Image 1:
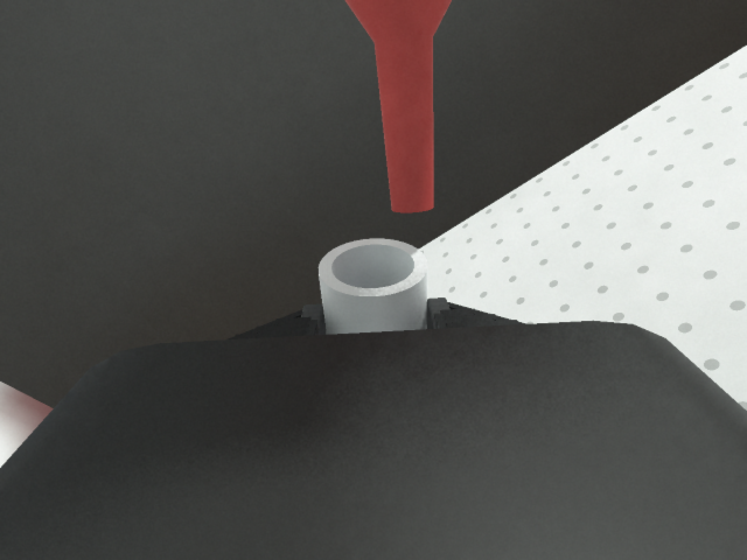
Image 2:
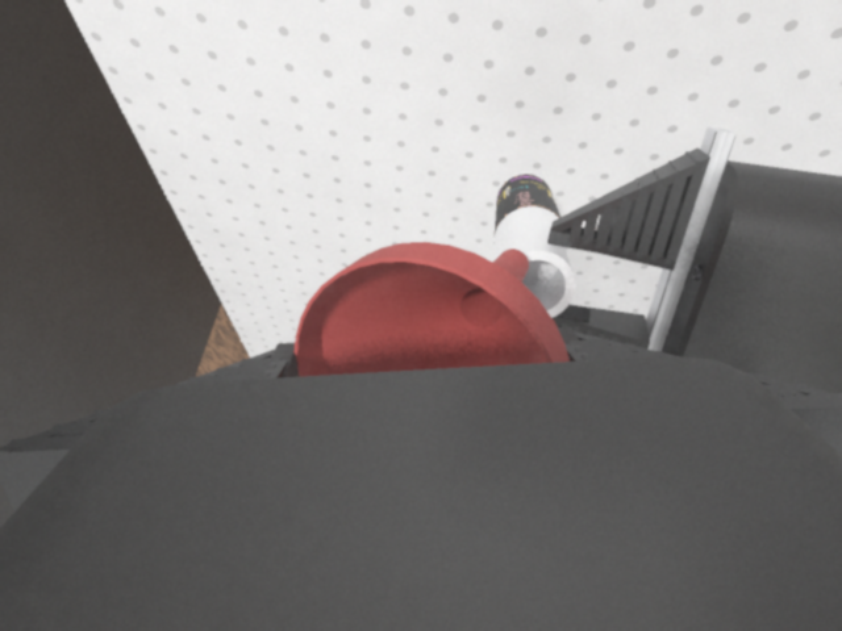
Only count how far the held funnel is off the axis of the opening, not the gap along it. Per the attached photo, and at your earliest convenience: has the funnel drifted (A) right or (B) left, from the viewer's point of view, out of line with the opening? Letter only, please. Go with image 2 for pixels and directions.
B

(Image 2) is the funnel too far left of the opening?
yes

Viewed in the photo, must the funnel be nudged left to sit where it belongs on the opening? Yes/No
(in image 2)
No

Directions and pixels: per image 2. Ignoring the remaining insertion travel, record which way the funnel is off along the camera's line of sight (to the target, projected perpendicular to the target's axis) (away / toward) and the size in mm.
Toward, 13.0 mm

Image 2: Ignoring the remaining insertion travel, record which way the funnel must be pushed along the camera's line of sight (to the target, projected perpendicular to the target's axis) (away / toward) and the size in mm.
Away, 13.0 mm

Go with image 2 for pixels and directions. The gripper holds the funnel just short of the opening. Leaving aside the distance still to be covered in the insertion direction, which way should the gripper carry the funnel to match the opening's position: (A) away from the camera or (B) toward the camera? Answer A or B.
A

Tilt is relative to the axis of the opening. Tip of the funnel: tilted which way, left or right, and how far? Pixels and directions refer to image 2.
14° to the right

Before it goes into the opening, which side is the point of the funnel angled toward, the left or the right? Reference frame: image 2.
It's angled toward the right.

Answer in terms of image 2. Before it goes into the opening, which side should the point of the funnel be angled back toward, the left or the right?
It should be angled back toward the left.
